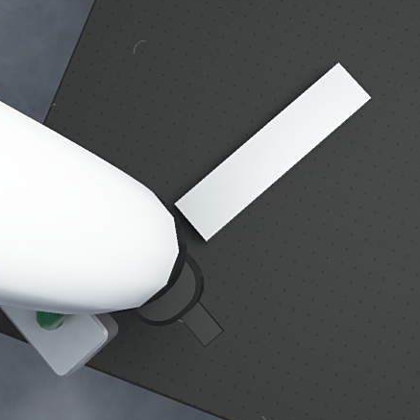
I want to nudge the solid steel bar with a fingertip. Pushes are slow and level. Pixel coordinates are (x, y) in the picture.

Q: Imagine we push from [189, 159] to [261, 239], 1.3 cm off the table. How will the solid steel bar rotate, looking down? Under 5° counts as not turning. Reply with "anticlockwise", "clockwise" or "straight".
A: anticlockwise
